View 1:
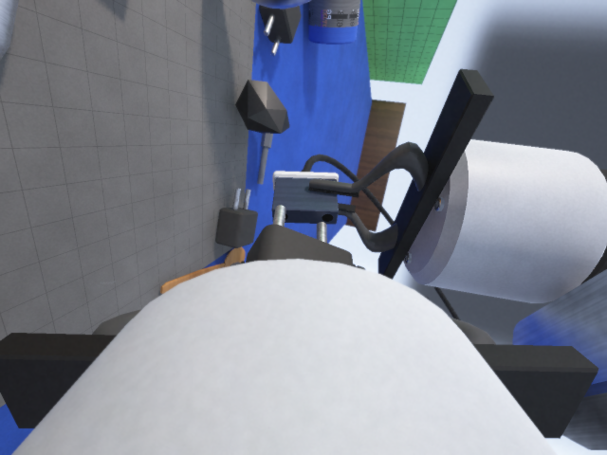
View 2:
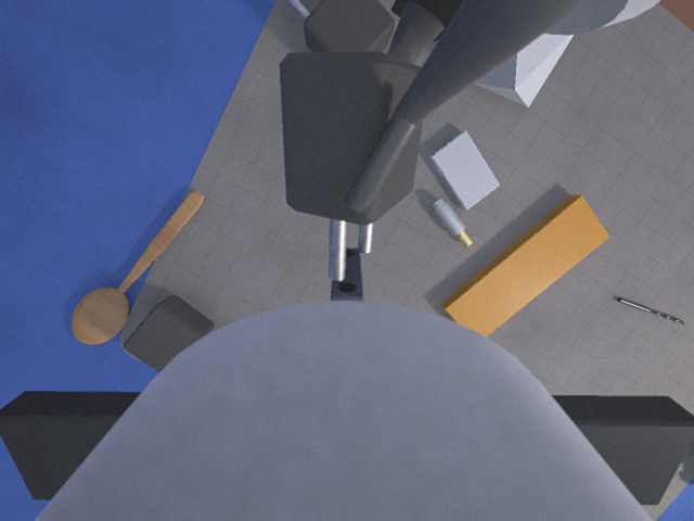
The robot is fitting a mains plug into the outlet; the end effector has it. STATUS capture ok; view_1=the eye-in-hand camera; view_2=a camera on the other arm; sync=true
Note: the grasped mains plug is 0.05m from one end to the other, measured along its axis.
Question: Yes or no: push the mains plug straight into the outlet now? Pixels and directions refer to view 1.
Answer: No. Tilt the mains plug's back end 2.1 degrees away from the viewer, pivoting on its tip. Roll it 25.9 degrees anticlockwise, as seen from its back end. Shift the mains plug 1.3 mm to the right and 1.3 mm away from the viewer. Then push it straight in.
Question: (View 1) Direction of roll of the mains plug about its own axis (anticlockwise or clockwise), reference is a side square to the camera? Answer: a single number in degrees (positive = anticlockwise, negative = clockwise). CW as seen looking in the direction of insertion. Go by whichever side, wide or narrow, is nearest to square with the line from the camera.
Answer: -24.8
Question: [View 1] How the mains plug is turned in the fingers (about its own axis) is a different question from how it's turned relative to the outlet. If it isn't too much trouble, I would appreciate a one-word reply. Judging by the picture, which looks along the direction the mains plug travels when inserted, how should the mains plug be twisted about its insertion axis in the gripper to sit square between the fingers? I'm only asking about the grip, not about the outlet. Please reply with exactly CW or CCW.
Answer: CCW
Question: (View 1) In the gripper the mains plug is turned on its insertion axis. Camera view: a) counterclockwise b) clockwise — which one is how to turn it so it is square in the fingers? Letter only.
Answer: a
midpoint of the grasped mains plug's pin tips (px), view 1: (301,216)
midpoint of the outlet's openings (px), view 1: (304,217)
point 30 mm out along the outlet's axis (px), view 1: (304,280)
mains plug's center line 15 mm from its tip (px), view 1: (299,244)
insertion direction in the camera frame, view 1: [0.01, -0.76, 0.65]
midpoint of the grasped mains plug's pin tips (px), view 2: (351,263)
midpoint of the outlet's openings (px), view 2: (347,268)
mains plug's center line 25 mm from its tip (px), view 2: (356,178)
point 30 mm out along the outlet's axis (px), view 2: (348,163)
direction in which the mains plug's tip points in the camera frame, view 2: [-0.04, 0.88, 0.47]
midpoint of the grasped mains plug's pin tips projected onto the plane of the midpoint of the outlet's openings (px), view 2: (351,266)
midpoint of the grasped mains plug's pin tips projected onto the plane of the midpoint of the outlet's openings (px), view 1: (301,215)
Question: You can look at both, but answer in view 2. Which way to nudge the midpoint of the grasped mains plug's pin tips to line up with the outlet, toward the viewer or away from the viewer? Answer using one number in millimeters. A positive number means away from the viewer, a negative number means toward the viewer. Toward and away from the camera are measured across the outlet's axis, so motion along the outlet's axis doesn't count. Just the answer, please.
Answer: -1.4
